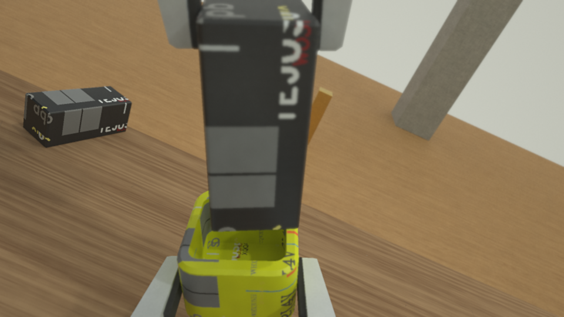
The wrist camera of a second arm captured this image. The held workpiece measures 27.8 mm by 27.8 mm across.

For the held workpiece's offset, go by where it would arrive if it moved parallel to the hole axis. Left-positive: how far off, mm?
-5 mm

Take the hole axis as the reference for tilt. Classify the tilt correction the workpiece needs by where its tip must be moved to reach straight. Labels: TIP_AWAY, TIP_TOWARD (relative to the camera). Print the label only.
TIP_TOWARD

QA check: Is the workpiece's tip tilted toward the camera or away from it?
The tip is tilted 2° away from the camera.

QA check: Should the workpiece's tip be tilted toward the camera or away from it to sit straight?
The tip should be tilted 2° toward the camera.

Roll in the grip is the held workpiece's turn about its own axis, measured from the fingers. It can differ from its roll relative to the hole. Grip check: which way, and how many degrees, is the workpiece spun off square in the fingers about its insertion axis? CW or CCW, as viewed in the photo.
CCW 7°

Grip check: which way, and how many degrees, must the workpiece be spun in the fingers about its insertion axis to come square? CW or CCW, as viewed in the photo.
CW 7°

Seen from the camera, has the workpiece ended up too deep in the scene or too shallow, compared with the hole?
Too shallow

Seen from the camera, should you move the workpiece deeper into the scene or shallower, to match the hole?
Deeper

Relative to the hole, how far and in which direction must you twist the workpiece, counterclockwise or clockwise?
Twist it 7° clockwise.
